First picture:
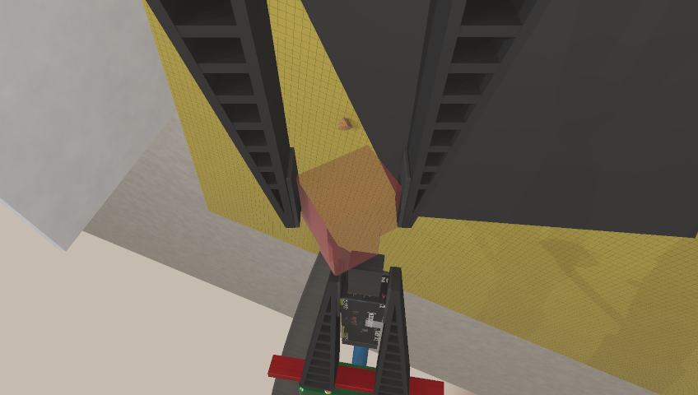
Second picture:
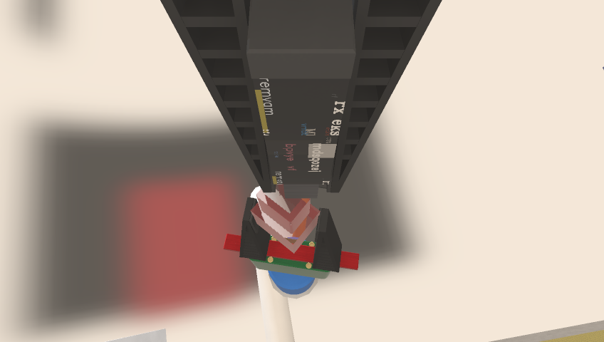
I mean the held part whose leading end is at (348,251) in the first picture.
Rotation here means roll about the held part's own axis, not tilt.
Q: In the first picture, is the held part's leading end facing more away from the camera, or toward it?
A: away
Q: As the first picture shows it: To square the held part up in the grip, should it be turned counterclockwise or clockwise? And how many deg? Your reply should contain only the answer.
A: clockwise, 30°
